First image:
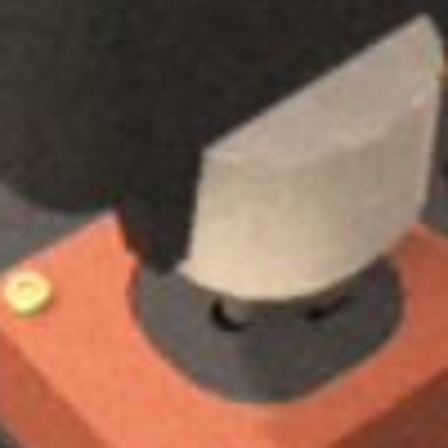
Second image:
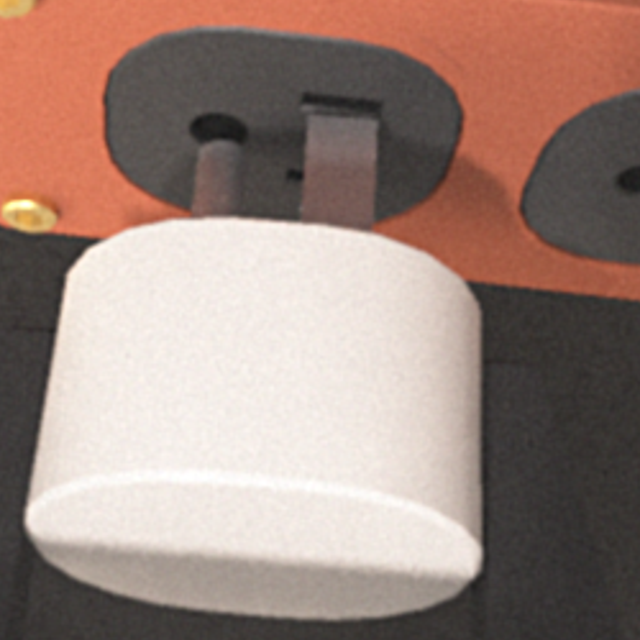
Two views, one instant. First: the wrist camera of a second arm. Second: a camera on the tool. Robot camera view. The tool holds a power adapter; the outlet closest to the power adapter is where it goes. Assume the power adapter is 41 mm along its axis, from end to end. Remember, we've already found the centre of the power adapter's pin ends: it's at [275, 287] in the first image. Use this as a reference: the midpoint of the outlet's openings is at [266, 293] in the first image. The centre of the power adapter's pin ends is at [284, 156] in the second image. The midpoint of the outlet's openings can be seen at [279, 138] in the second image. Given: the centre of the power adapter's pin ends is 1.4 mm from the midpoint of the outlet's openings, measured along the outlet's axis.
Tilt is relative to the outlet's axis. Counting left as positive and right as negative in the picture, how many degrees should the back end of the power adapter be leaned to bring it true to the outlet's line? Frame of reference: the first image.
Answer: -2°
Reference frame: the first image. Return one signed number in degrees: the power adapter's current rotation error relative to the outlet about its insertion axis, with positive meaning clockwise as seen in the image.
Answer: -4
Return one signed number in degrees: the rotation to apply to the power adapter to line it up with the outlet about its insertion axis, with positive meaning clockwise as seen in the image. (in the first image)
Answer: 4
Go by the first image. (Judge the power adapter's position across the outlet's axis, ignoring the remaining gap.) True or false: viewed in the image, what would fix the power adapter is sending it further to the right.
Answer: False
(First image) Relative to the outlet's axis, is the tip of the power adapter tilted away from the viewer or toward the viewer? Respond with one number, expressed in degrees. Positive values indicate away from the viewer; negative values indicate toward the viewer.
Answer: -2
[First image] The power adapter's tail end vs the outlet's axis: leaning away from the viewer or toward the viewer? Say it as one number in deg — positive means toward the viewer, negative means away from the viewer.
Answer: -2
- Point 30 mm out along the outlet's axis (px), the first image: [283, 135]
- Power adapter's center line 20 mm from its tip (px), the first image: [282, 180]
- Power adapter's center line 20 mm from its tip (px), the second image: [269, 335]
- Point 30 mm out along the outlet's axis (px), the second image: [253, 423]
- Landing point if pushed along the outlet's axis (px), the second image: [285, 144]
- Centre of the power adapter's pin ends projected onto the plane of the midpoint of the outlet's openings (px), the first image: [274, 294]
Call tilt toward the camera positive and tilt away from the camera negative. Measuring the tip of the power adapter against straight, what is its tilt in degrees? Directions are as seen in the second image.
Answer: -2°
